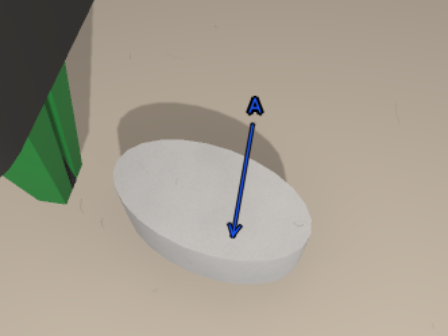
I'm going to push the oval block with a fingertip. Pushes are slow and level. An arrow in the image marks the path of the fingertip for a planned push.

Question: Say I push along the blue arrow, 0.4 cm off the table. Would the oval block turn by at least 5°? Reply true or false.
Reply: true
